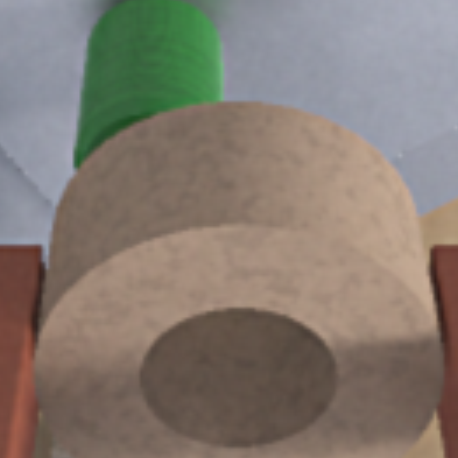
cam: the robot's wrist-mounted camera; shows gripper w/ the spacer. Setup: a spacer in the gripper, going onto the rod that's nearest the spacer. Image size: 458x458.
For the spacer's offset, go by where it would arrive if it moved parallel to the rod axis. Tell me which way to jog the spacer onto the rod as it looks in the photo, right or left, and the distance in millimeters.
Left, 8.7 millimeters
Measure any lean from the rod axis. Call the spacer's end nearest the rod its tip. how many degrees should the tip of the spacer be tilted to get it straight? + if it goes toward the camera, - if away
-3°
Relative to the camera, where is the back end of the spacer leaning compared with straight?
Away from the camera
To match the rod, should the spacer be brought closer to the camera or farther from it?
Farther
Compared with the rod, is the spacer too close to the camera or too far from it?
Too close
